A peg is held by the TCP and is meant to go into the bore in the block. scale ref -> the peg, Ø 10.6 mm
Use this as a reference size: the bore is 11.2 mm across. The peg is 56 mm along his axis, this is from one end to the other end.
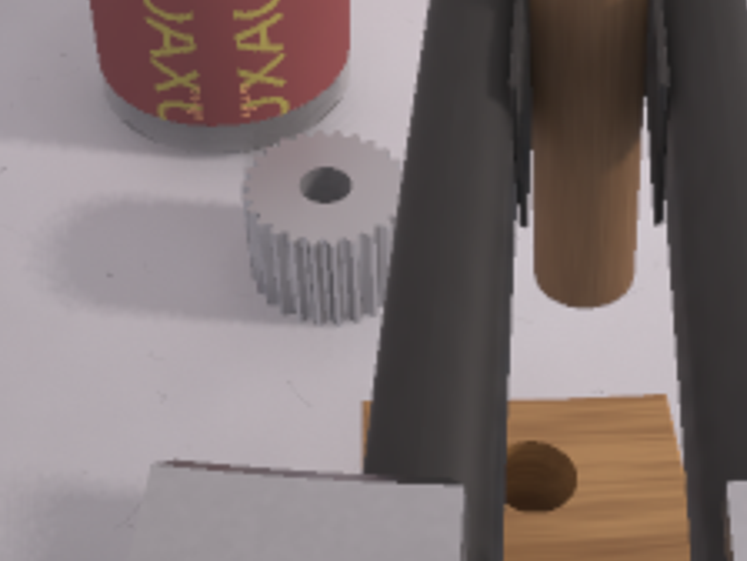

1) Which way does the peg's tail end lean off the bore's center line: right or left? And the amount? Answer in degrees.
Left, 4.7°
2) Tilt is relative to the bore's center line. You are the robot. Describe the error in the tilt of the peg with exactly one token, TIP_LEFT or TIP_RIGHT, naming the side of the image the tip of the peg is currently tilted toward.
TIP_RIGHT
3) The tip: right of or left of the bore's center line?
Right
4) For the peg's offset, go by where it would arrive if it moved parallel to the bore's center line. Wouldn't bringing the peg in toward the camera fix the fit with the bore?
Yes
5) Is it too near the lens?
No
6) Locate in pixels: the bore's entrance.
(533, 476)
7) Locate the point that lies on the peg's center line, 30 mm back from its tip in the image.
(588, 47)
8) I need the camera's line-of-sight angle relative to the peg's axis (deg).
42.9°
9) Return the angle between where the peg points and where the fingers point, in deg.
95.0°
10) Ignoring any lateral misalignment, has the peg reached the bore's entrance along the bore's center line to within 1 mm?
No
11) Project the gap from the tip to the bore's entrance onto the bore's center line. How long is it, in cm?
3.7 cm
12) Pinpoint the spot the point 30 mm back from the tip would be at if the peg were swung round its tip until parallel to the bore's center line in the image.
(615, 47)
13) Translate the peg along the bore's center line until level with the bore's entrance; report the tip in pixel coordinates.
(557, 464)
